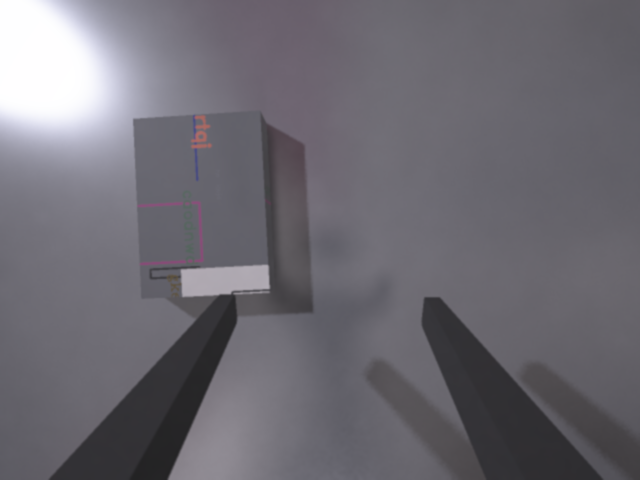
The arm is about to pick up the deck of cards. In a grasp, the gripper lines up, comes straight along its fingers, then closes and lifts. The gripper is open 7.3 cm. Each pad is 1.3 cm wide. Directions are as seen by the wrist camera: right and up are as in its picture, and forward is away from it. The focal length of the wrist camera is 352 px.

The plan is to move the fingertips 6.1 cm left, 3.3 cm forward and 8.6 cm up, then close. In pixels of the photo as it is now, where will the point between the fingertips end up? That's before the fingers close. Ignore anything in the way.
(201, 119)

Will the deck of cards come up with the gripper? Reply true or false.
false

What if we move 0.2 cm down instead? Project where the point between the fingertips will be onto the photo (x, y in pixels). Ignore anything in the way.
(328, 313)

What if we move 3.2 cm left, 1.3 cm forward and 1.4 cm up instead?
(253, 270)

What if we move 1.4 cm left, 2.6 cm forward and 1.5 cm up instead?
(297, 264)

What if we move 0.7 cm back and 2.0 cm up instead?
(329, 258)

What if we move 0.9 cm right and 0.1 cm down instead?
(350, 310)

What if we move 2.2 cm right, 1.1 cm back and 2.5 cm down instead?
(391, 383)

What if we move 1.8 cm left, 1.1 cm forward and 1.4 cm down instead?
(284, 335)

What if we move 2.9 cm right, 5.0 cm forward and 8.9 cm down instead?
(381, 457)
